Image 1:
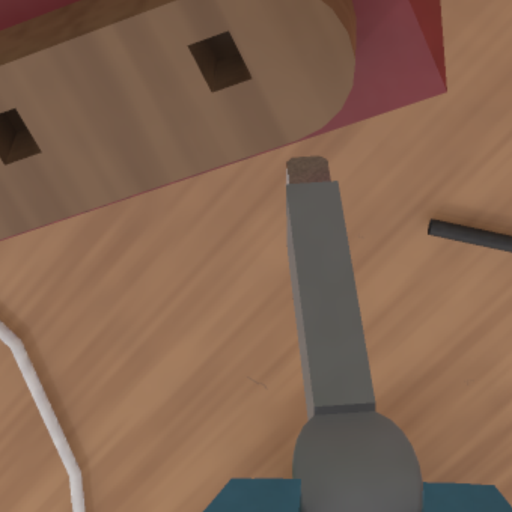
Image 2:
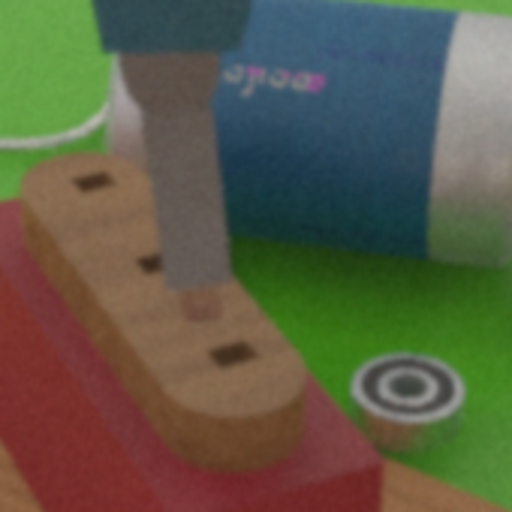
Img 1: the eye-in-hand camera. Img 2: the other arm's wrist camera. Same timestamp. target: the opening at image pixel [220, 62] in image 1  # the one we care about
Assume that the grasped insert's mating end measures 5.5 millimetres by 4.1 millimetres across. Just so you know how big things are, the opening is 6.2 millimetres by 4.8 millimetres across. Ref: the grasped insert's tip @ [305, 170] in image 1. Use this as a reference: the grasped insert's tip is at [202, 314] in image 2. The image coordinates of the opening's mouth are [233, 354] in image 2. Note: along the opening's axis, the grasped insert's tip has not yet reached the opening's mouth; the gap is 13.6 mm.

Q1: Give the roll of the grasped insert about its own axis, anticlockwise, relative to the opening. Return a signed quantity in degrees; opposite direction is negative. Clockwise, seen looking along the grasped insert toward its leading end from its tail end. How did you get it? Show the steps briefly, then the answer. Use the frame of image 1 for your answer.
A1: Across its leading end, its midline runs from [292, 171] to [318, 169]
Matched to the opening, that would run from [293, 175] to [318, 165]
So it's rolled about 22° clockwise
=> -22
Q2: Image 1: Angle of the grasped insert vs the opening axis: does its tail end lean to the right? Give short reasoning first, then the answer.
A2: Leading end at [305, 170]
30 mm back along its center line: [337, 392]
If it were straight, that would be at [291, 367]
The difference has a component of 49.8 px to the right
At about 11.83 px/mm, that's 49.8 / 11.83 = 4.2 mm
Its tail end leans asin(4.2 / 30) = 8° that way, so its leading end points to the left
=> yes
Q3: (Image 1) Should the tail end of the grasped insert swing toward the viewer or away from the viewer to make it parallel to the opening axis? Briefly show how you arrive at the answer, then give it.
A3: Leading end at [305, 170]
30 mm back along its center line: [337, 392]
If it were straight, that would be at [291, 367]
The difference has a component of 22.4 px away from the viewer
At about 8.96 px/mm, that's 22.4 / 8.96 = 2.5 mm
Its tail end leans asin(2.5 / 30) = 5° that way, so its leading end points toward the viewer
=> toward
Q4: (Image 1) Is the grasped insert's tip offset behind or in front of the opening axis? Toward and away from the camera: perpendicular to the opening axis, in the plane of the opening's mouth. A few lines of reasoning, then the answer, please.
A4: Image 1: leading end at [305, 170], opening at [220, 62]
Image 2: leading end at [202, 314], opening at [233, 354]
Let g be the gap along the axis, d the offset away from image 1's camera, and s the offset to the right in image 1
s ≈ 10.1 mm
In image 1 it looks 9.2 mm out along the axis: 0.5 g + 0.87 d - 0.05 s = 9.2
In image 2 it looks 5.1 mm out along the axis: 0.81 g + 0.04 d - 0.59 s = 5.1
Solving: g = 13.5 mm, d = 3.4 mm
=> behind
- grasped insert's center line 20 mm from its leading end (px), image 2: [187, 197]
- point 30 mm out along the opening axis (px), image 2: [235, 169]
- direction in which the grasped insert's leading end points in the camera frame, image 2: [0.09, 0.74, 0.67]
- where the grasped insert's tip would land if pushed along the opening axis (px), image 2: [202, 396]
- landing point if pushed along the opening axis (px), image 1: [310, 101]
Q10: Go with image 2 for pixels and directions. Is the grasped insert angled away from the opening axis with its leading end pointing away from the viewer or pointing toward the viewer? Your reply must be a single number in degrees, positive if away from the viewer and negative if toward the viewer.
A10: 8
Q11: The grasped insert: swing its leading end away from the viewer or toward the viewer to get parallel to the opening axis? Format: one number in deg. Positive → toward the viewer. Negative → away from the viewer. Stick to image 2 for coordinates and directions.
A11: 8
